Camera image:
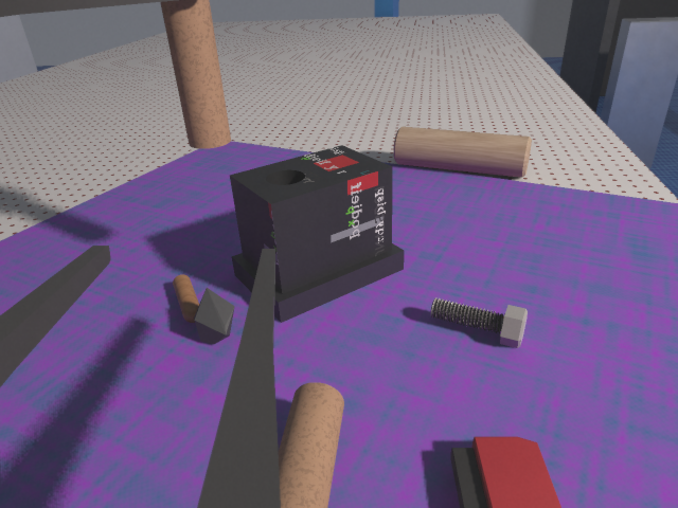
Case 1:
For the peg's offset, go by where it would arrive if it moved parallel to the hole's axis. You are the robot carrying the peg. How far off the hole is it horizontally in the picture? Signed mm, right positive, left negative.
-32.5 mm
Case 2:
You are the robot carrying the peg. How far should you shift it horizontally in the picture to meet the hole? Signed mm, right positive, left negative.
+32.5 mm
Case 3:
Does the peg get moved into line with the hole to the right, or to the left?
right
